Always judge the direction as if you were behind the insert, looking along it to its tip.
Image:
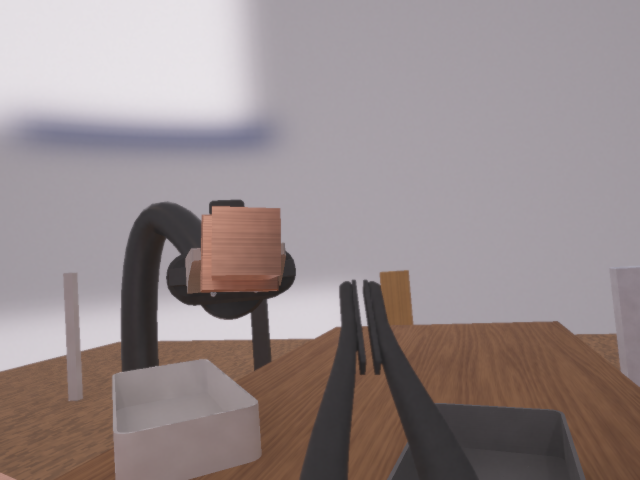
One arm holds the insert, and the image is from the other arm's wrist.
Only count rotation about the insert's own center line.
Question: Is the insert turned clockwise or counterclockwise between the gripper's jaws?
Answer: counterclockwise
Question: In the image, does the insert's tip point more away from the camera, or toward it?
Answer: toward
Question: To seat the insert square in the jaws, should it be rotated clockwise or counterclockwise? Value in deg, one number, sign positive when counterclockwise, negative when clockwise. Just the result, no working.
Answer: -4
